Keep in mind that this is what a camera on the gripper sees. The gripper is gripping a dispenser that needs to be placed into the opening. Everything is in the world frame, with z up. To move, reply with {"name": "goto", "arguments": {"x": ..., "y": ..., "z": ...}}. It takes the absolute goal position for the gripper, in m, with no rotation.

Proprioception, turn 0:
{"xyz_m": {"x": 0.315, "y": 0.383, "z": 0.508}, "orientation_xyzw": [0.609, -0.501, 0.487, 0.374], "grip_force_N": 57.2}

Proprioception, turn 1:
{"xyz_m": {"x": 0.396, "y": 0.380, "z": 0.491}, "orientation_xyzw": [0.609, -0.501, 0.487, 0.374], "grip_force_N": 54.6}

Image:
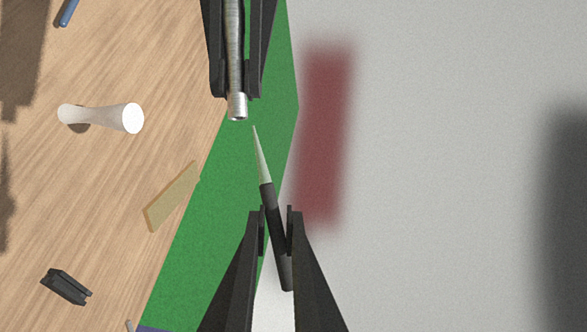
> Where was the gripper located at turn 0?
{"x": 0.315, "y": 0.383, "z": 0.508}
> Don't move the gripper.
{"name": "goto", "arguments": {"x": 0.396, "y": 0.380, "z": 0.491}}
